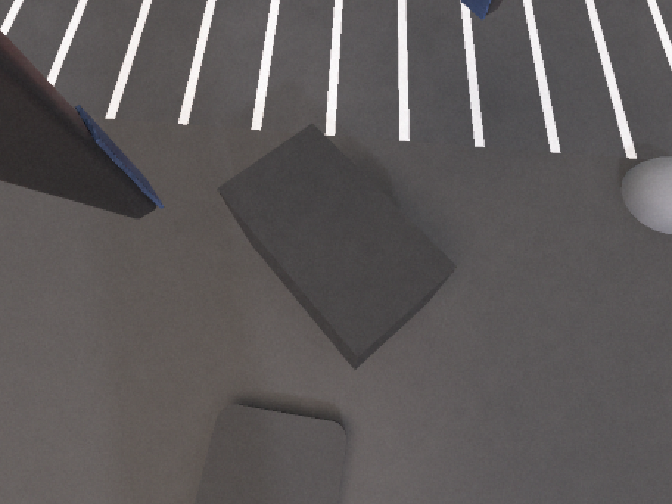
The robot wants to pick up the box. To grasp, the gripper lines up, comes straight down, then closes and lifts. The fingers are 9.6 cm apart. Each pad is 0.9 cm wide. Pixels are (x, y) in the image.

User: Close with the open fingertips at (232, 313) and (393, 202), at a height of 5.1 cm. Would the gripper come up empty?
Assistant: No.
